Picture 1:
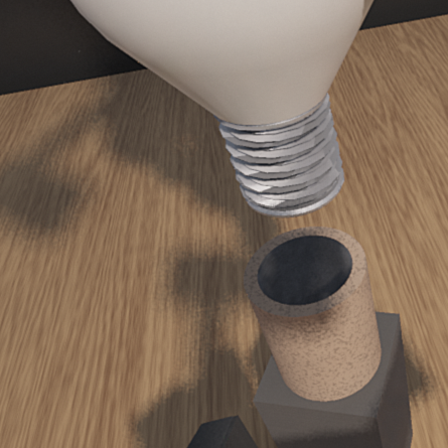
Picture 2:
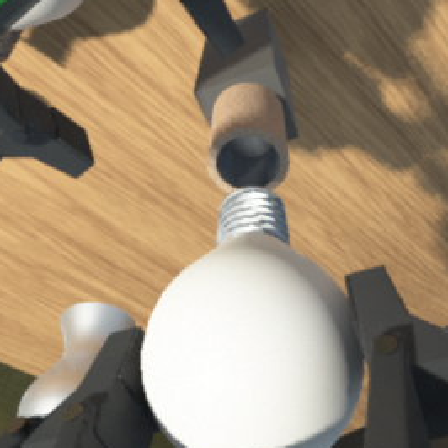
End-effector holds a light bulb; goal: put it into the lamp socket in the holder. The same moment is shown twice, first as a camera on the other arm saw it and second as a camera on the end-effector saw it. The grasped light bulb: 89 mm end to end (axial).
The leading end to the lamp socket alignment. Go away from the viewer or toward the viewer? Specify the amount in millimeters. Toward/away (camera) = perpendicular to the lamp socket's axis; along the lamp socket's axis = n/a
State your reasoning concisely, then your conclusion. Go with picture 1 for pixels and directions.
Picture 1: leading end at (294, 186), lamp socket at (305, 268)
Picture 2: leading end at (252, 211), lamp socket at (248, 164)
Let g be the gap along the axis, d the offset away from picture 1's camera, and s the offset to the right in picture 1
s ≈ 3.0 mm
In picture 1 it looks 20.5 mm out along the axis: 0.71 g + 0.7 d - 0.01 s = 20.5
In picture 2 it looks 1.8 mm across the axis (right is positive): 0.75 d - 0.66 s = 1.8
Solving: g = 23.9 mm, d = 5.0 mm
Answer: toward, 5.0 mm
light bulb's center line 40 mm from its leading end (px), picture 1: (252, 27)
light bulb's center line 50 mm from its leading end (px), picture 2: (253, 321)
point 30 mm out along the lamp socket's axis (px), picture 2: (247, 210)
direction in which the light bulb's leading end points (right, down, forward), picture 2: [-0.03, -0.61, 0.79]
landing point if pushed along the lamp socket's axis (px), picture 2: (252, 175)
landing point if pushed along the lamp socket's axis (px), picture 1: (312, 253)

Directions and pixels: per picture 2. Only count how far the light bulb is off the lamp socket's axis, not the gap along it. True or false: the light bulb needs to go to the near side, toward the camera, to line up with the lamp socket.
True

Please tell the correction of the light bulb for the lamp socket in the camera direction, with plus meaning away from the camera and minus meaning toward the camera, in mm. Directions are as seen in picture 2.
-5.7 mm
